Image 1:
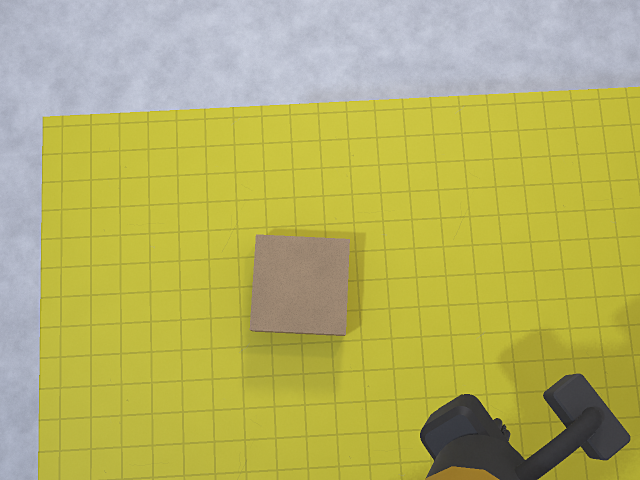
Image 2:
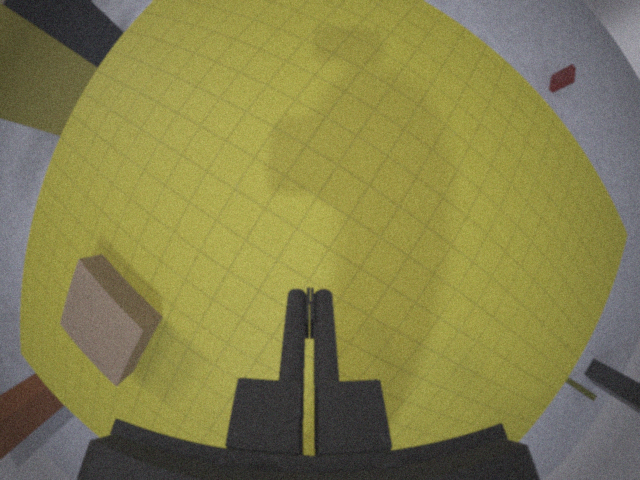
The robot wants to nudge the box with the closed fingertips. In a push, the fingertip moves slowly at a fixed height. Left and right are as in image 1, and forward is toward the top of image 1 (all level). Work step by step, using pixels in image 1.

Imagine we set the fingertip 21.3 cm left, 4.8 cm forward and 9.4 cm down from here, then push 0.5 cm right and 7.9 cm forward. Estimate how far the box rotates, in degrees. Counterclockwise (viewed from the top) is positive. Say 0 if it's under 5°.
Center of mass: (300, 285)
Path: (265, 371) to (270, 293)
Looking along the push, its line passes 3.0 cm left of the center of mass.
Pushing on the left turns it clockwise.
Answer: -27
